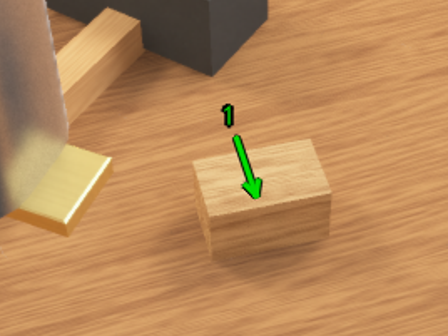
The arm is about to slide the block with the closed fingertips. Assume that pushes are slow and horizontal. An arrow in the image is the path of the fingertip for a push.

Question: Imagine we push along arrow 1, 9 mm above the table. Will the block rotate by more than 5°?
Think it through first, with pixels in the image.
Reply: The push goes from [236, 137] to [256, 195].
In the image, it goes mostly down.
The center of mass is at [261, 199]. Projected to the push's height, it's at [261, 209].
The push's line passes through the center of mass.
Pushing down, through the center of mass, slides it with almost no turn.
Answer: No.
